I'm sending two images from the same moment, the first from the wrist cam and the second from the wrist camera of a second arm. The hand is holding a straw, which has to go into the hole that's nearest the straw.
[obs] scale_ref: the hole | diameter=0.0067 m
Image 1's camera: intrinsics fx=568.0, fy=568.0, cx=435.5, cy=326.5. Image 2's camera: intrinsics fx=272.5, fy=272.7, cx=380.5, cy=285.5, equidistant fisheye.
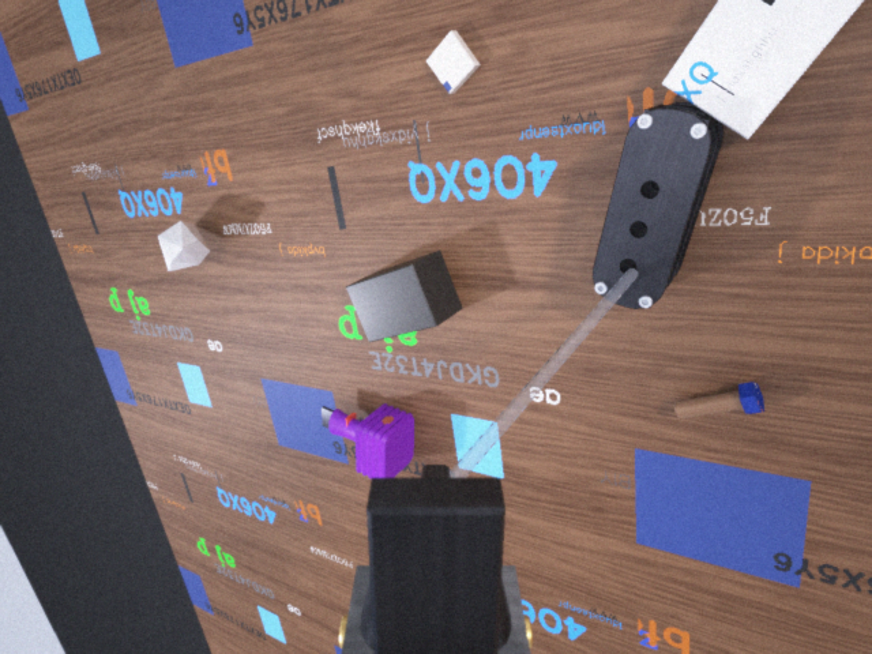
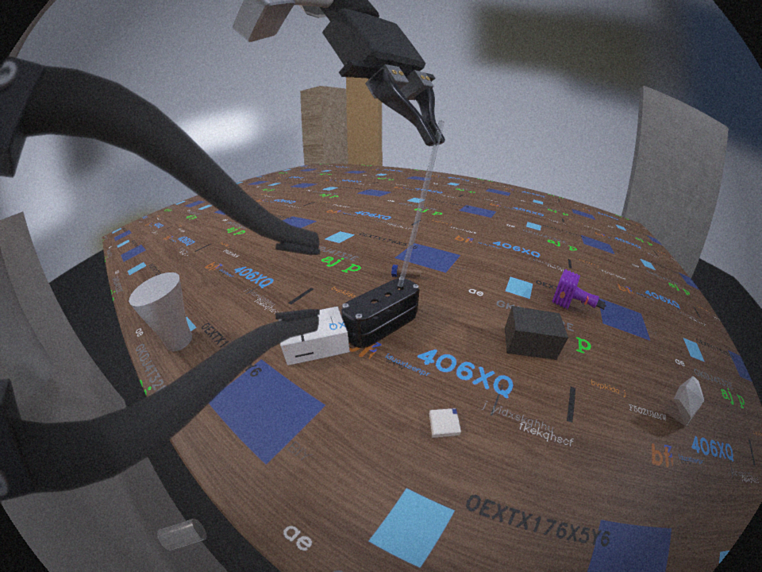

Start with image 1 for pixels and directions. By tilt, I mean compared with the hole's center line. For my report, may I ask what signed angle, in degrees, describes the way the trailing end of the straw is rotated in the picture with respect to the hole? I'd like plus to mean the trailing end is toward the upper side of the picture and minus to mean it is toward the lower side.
-11°

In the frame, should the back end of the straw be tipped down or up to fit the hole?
up

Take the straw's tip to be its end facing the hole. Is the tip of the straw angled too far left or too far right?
Too far right

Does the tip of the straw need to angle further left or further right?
Further left

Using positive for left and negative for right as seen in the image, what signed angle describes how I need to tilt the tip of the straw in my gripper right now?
6°

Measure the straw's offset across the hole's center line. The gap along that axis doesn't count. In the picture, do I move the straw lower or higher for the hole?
Move it higher in the picture.

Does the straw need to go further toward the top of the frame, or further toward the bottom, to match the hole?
Further toward the top

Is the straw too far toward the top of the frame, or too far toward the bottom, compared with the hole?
Too far toward the bottom

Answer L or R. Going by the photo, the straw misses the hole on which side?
R

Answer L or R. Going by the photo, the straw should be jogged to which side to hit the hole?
L
